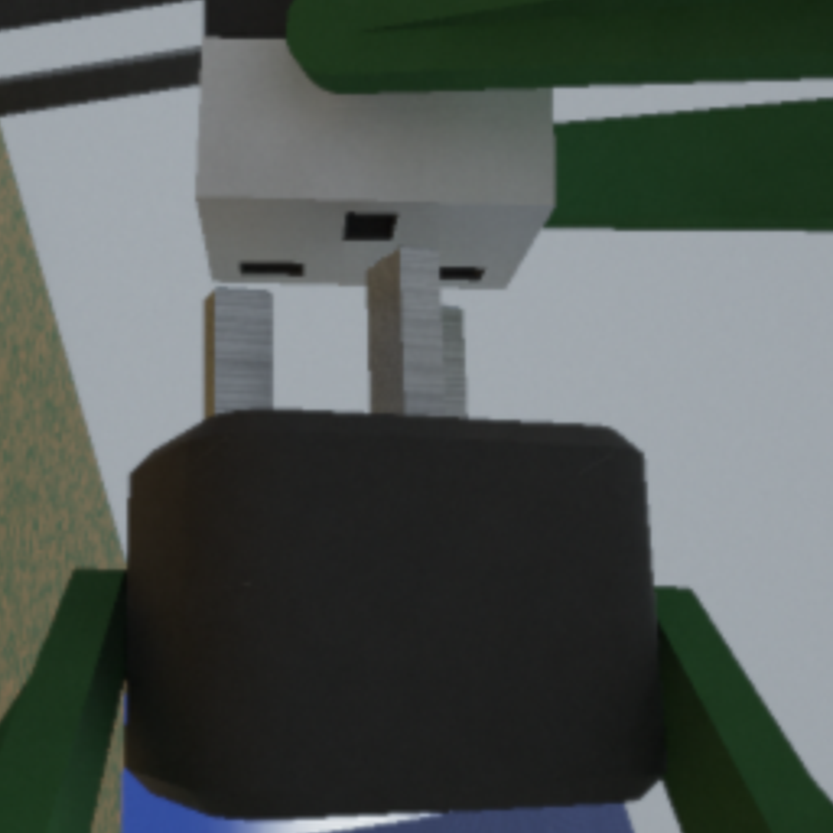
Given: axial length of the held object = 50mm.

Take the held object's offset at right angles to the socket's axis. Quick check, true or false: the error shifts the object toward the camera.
True
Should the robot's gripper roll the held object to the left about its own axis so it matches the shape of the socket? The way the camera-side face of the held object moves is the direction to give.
yes
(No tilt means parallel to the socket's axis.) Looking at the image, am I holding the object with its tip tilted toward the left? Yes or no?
Yes
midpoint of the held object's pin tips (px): [370, 276]
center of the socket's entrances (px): [365, 247]
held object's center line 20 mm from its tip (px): [375, 474]
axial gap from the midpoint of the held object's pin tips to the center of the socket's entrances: 9 mm
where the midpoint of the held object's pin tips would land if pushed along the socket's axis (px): [371, 192]
